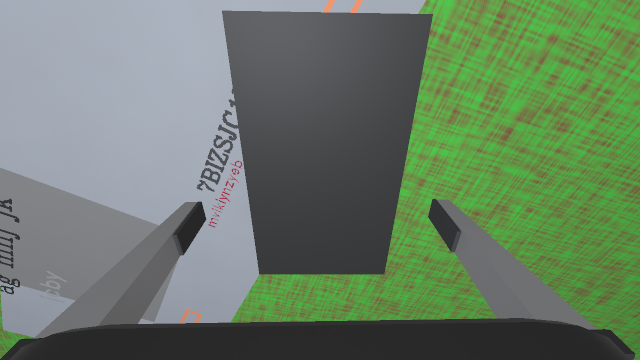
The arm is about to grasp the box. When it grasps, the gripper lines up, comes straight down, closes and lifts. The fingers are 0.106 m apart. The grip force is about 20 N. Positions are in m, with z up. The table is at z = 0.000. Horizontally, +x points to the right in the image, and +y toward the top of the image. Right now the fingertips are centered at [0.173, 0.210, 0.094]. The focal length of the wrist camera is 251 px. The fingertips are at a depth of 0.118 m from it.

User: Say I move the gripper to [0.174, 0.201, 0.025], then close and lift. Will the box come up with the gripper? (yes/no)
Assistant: yes
